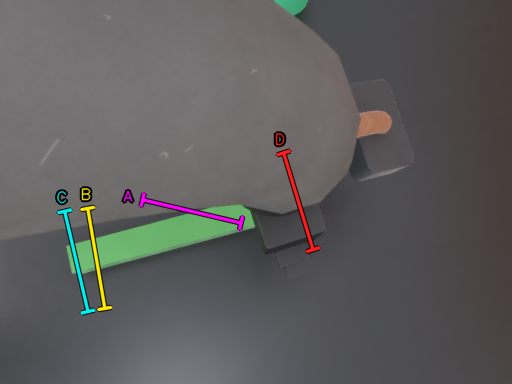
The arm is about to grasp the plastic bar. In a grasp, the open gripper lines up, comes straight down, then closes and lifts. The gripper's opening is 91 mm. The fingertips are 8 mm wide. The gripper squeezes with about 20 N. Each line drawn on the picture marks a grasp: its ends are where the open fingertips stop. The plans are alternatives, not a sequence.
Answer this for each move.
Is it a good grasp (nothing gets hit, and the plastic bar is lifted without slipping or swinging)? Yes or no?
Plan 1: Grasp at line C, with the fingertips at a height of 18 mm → Yes
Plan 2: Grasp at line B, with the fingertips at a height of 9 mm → Yes
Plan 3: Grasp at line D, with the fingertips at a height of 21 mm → Yes
